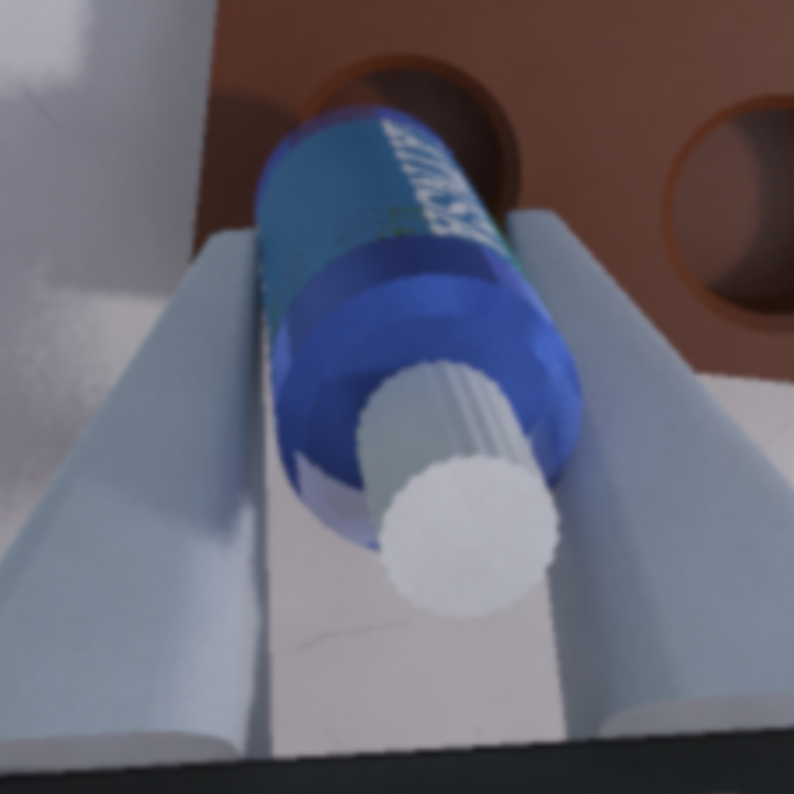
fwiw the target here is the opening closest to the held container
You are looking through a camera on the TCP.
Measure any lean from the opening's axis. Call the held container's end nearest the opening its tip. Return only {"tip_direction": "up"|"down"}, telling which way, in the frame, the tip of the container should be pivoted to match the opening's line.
{"tip_direction": "down"}
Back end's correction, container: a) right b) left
b
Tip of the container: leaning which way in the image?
Left
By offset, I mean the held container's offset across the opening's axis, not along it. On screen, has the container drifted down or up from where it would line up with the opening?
Down
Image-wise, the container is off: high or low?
Low
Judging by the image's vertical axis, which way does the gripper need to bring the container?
Up
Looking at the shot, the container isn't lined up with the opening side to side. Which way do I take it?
Right
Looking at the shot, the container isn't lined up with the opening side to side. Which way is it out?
Left
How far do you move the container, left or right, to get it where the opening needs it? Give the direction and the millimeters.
4.8 mm right
